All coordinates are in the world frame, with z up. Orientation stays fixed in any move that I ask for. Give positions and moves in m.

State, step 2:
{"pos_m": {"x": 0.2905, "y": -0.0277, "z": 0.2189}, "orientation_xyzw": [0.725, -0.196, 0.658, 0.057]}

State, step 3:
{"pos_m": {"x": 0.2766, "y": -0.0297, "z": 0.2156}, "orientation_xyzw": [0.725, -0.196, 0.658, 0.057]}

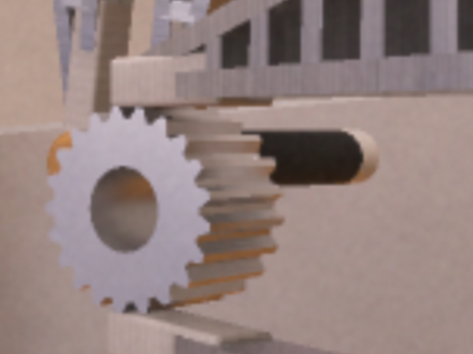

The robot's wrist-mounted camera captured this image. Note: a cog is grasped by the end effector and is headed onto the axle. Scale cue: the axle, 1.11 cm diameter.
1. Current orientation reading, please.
[0.725, -0.196, 0.658, 0.057]
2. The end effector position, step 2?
{"x": 0.2905, "y": -0.0277, "z": 0.2189}
